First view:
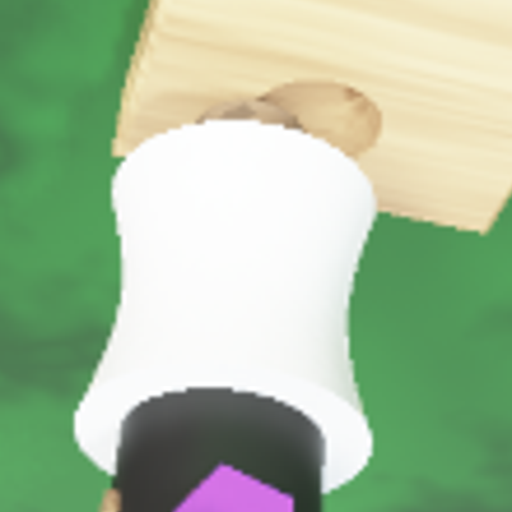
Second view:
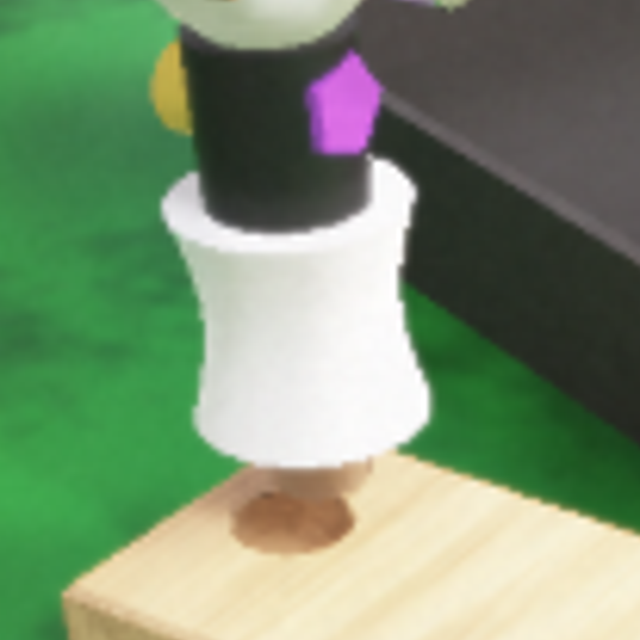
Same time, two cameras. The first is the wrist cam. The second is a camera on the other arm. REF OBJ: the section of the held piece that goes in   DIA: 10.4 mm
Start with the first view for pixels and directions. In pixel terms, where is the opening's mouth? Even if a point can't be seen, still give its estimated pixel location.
x=315, y=125
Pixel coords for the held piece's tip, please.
x=249, y=135
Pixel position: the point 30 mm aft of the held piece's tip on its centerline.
x=222, y=444
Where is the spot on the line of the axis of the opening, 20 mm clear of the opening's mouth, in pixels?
x=306, y=312
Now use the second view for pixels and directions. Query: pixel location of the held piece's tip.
x=321, y=474
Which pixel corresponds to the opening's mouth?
x=292, y=521
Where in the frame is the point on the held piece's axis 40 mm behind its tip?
x=275, y=90
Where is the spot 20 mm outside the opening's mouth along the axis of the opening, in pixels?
x=274, y=340
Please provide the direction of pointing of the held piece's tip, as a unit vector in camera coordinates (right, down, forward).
[-0.01, 0.79, 0.62]
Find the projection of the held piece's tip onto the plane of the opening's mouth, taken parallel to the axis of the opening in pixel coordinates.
x=322, y=492
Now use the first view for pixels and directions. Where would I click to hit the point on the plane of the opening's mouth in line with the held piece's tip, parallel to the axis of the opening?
x=251, y=117
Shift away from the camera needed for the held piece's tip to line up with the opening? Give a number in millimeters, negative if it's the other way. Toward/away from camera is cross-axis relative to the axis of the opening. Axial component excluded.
+0.5
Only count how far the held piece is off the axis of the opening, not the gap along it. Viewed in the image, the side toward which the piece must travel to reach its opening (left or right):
Right
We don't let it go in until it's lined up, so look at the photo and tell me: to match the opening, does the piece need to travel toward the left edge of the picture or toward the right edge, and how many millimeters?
Toward the right edge, 5.9 mm
